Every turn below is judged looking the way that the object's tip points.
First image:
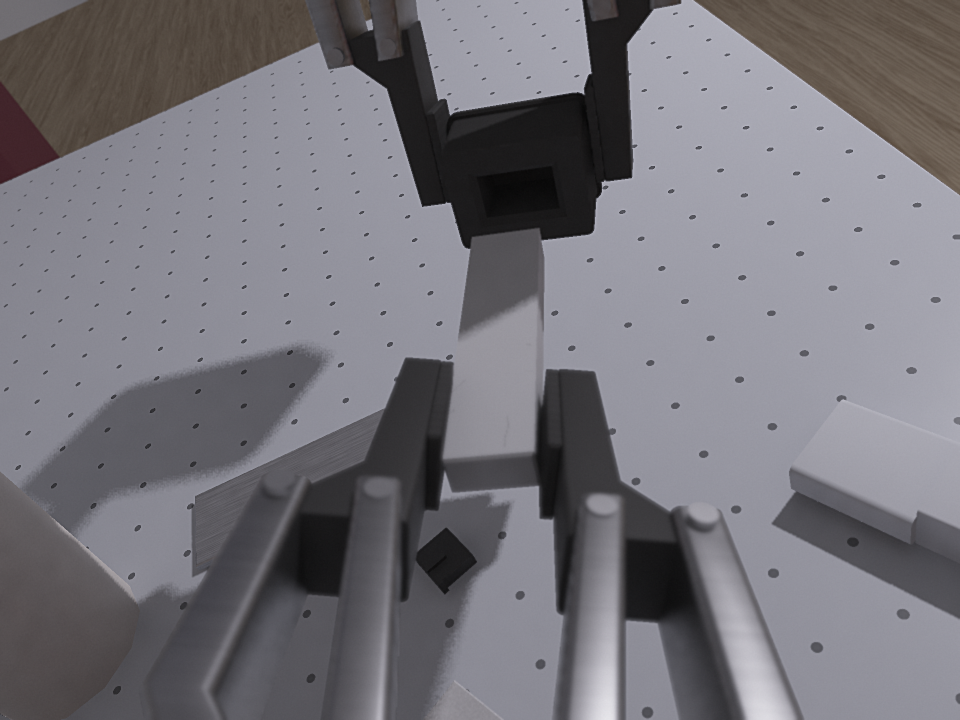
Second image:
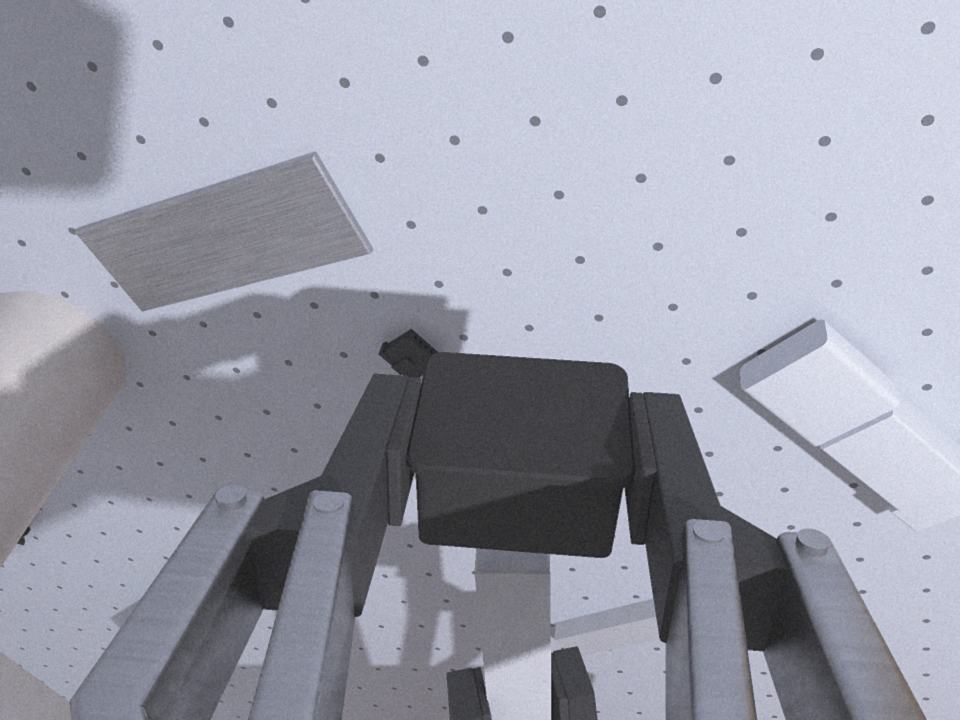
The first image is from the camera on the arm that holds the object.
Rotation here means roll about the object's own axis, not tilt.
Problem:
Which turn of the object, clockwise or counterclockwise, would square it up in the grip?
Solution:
Clockwise
